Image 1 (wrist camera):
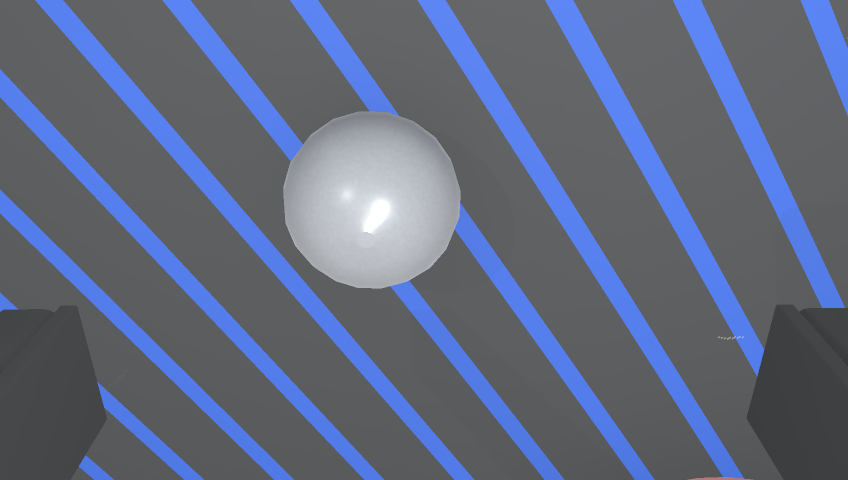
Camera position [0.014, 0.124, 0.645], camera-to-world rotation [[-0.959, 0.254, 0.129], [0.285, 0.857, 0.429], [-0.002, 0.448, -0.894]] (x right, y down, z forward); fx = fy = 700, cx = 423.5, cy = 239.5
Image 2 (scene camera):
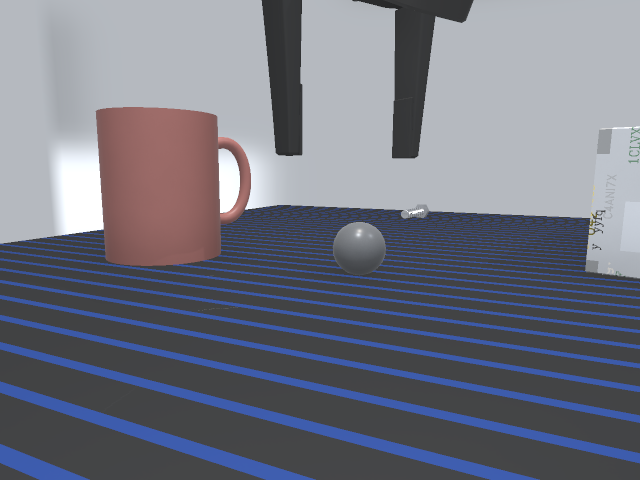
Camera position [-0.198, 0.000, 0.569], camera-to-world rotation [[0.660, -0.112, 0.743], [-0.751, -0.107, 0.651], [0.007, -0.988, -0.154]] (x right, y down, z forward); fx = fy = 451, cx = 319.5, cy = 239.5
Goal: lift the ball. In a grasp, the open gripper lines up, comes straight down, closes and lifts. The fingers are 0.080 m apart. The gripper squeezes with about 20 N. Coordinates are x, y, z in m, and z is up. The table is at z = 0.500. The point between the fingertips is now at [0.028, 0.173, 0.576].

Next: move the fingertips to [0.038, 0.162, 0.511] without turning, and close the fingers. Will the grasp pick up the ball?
Yes

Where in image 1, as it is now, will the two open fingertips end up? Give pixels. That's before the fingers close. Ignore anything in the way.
[164, 130] and [566, 129]
